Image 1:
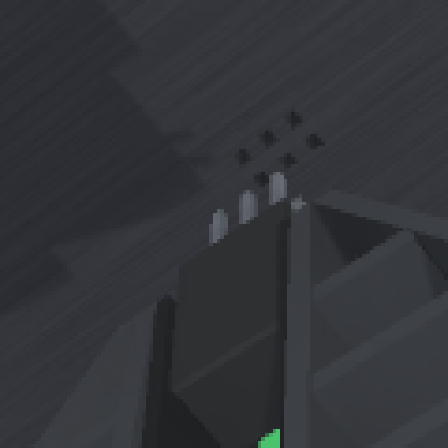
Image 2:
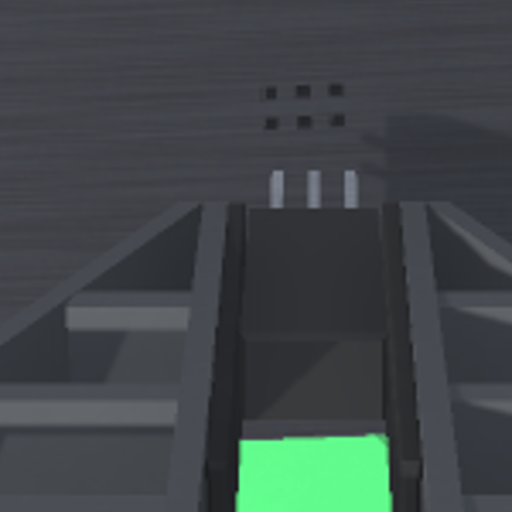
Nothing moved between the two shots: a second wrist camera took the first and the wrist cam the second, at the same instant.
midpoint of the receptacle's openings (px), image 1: [277, 150]
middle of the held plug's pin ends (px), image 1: [259, 209]
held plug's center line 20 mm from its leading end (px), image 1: [257, 367]
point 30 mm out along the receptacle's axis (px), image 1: [279, 370]
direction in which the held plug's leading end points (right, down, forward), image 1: [0.00, -0.34, 0.94]
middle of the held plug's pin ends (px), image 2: [314, 191]
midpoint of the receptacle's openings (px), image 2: [304, 107]
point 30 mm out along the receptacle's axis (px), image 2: [301, 332]
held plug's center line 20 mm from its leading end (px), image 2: [314, 355]
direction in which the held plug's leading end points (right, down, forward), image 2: [0.00, -0.34, 0.94]
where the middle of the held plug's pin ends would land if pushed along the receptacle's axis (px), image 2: [314, 122]
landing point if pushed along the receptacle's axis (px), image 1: [259, 143]

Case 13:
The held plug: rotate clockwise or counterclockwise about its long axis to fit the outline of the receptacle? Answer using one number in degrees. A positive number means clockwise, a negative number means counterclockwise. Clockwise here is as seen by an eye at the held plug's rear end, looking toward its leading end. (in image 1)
-3

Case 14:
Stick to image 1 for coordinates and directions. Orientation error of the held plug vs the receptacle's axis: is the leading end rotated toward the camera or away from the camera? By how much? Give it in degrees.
0°

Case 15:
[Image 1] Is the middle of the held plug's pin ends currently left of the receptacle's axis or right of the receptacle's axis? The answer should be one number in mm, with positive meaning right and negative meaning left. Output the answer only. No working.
-1.3
